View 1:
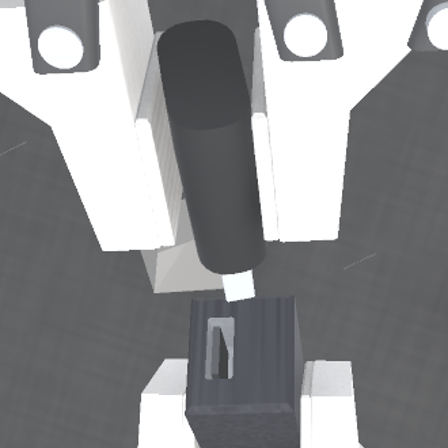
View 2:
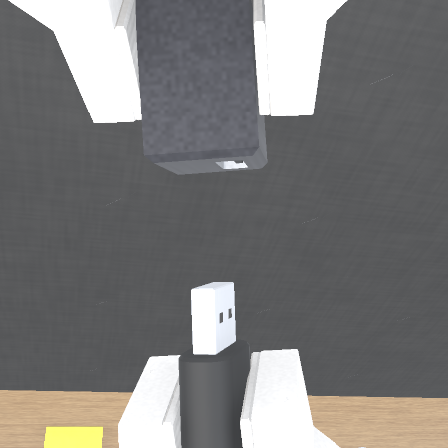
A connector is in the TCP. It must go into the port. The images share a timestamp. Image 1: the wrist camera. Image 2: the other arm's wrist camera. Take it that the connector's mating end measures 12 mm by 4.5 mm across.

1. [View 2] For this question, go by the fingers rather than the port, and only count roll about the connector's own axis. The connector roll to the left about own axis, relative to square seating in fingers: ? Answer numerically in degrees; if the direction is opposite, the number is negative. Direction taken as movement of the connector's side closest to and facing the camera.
+9.7

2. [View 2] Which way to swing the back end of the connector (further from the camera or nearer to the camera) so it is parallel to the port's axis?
nearer

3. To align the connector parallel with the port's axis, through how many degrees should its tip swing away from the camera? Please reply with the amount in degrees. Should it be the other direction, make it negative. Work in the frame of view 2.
+1.8

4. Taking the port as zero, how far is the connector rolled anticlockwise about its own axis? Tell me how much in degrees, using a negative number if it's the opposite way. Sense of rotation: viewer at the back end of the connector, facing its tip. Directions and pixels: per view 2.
+11.3

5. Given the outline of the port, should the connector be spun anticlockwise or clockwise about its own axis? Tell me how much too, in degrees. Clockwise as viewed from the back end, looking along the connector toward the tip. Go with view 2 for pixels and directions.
11.3° clockwise

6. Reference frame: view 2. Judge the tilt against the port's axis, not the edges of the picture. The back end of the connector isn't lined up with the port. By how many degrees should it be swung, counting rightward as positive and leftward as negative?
+1.9°

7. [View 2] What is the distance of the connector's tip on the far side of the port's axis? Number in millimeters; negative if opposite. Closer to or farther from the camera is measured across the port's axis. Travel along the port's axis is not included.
+3.4

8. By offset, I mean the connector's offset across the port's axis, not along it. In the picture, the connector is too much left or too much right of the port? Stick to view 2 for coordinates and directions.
Too much left

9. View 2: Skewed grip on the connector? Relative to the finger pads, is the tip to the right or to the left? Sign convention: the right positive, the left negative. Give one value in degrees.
+1.6
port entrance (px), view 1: (220, 347)
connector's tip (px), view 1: (234, 268)
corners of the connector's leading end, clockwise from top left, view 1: (214, 240), (242, 236), (255, 297), (226, 303)
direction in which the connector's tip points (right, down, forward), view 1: [-0.01, 0.47, 0.88]
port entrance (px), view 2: (232, 165)
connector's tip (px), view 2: (213, 284)
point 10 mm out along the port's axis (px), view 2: (236, 218)
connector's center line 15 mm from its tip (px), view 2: (216, 364)
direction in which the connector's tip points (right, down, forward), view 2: [-0.03, -1.00, 0.01]
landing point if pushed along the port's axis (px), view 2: (205, 168)
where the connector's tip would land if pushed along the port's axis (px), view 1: (250, 333)

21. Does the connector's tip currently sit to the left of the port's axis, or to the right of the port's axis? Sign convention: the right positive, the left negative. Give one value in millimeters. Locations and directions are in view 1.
+6.0

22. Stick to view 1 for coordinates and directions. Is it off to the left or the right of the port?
right

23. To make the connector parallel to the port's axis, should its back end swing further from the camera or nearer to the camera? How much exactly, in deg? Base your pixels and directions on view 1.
0.9° nearer

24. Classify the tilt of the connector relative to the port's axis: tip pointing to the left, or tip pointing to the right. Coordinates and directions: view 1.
left
